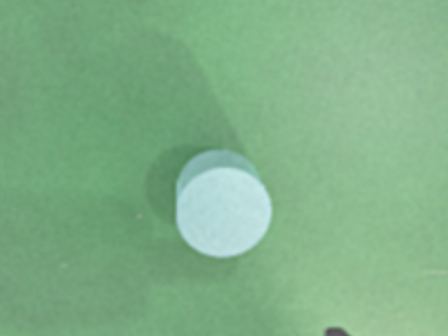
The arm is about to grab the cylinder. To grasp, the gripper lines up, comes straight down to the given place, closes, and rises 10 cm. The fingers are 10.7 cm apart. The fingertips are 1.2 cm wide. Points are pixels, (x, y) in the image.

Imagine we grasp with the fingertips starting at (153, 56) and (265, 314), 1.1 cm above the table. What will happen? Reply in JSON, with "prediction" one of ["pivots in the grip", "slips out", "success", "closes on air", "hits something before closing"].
{"prediction": "success"}
